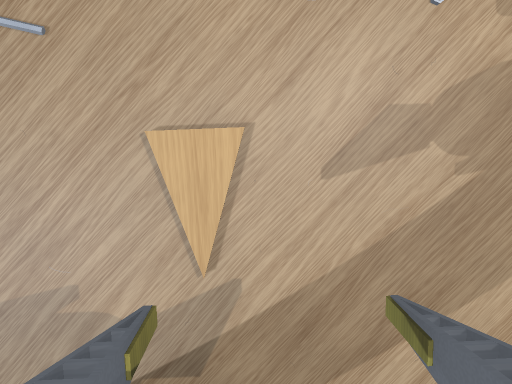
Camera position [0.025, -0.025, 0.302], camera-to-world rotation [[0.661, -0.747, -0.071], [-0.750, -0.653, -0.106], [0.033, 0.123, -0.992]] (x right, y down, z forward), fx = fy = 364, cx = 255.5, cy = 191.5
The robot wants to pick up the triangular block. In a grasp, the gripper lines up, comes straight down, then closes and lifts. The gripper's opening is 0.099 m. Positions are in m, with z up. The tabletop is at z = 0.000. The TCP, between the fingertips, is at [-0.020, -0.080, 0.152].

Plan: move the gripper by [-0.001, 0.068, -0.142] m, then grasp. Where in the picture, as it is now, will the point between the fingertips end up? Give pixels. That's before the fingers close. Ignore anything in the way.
[194, 179]

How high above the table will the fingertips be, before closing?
0.010 m

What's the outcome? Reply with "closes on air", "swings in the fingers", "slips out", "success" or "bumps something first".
success

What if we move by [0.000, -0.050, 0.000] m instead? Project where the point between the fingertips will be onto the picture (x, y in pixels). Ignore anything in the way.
[355, 379]

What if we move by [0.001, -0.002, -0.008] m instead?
[275, 303]

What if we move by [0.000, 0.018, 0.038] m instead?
[238, 327]
